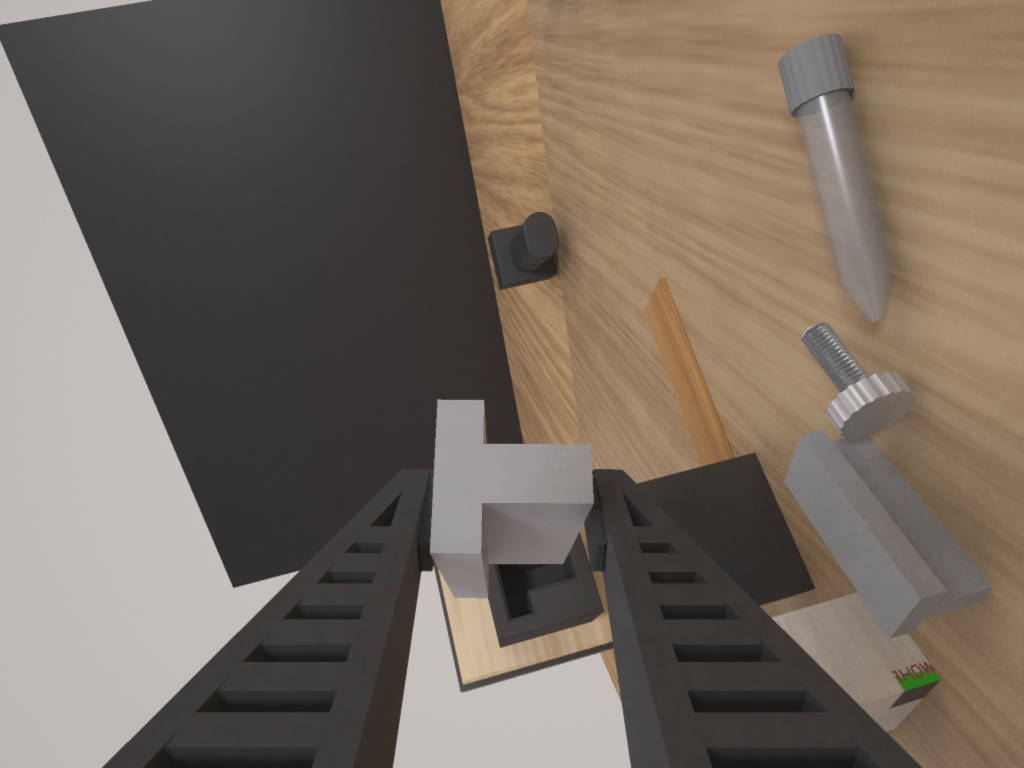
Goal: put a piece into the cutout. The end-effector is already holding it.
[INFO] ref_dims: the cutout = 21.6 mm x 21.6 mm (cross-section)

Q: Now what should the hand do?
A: Roll the piece 15° counterclockwise, as seen from its back end. Shift the piece 8.3 mm right and 5.3 mm toward the top of the picture. Then push it straight in.
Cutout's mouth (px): (537, 571)
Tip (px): (509, 542)
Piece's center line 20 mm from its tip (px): (510, 520)

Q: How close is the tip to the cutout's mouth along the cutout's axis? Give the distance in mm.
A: Unclear from nearly end-on: about 58 to 79 mm. A look from the side would help.
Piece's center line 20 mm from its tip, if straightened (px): (509, 519)
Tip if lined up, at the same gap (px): (550, 516)
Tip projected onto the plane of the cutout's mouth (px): (508, 589)
